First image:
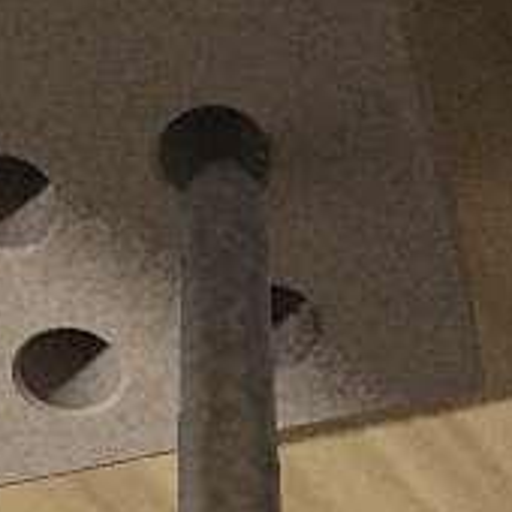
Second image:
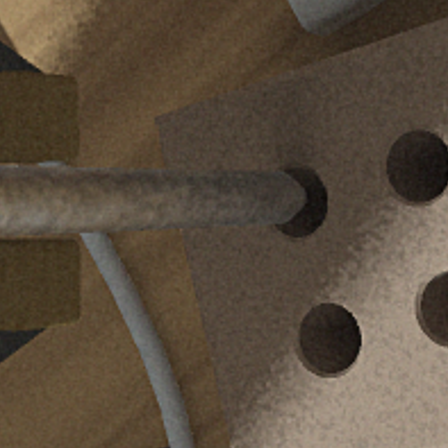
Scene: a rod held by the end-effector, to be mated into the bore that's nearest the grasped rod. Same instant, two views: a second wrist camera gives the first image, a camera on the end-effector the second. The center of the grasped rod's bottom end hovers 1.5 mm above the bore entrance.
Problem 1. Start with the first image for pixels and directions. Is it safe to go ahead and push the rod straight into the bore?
Yes. It's lined up and straight, so guide it straight in.
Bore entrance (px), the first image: (213,158)
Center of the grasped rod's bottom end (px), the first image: (222,178)
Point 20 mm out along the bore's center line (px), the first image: (209,330)
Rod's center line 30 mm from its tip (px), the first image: (228,461)
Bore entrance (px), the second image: (294,202)
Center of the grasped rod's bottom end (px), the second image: (293,197)
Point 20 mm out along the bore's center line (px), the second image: (192,209)
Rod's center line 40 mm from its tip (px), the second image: (53,200)
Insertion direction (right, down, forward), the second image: [0.40, -0.02, 0.92]
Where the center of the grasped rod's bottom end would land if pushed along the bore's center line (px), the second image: (300,197)
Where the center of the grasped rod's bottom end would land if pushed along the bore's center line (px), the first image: (222,166)
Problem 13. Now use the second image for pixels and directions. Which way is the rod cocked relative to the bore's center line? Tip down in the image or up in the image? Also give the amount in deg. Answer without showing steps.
Down, 1.3 degrees
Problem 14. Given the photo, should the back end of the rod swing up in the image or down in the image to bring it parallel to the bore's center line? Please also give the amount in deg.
Down, 1.3 degrees
